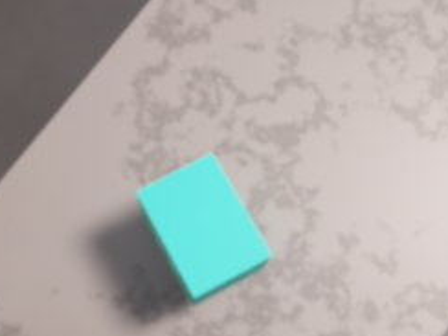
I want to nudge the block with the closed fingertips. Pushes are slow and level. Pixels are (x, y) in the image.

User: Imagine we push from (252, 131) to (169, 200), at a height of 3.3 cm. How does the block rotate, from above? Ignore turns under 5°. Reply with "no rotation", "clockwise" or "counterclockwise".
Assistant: counterclockwise
